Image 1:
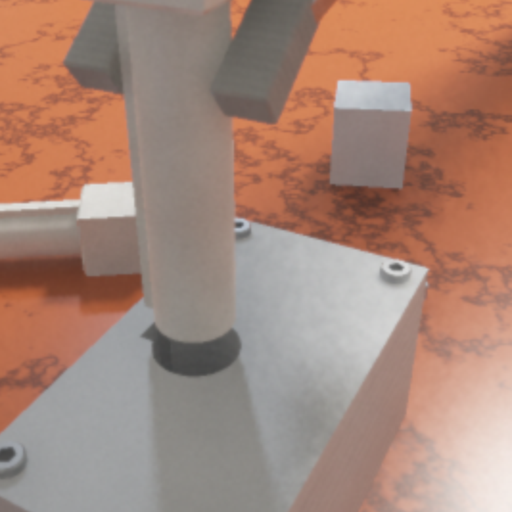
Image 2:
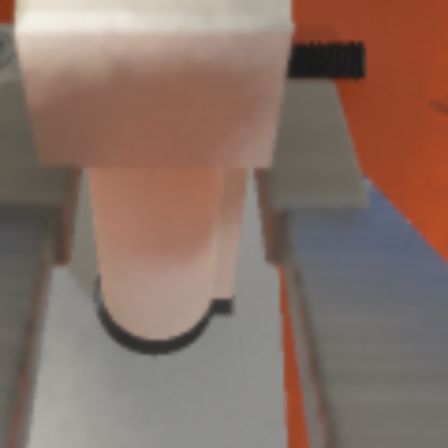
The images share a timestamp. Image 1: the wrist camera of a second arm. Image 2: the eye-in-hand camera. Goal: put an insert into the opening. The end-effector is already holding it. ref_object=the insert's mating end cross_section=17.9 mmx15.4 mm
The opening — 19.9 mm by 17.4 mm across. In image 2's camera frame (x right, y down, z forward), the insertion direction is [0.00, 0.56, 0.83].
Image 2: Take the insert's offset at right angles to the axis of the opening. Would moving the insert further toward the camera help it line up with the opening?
No

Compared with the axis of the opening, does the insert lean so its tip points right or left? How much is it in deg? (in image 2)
0°

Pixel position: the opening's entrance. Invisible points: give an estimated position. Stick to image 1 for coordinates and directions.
x=196, y=345

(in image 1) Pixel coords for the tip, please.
x=195, y=315

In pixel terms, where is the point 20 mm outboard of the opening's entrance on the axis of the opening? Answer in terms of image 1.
x=191, y=259

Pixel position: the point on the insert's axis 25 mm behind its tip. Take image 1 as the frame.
x=189, y=200

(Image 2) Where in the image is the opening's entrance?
x=155, y=294

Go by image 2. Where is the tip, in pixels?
x=157, y=283

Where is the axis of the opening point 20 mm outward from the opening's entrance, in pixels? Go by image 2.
x=154, y=241

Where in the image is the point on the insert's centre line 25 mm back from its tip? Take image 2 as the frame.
x=156, y=212

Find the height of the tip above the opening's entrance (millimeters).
6.5

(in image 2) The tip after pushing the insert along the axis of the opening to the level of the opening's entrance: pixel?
x=157, y=300

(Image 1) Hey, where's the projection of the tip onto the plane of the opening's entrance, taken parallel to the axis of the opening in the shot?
x=196, y=342
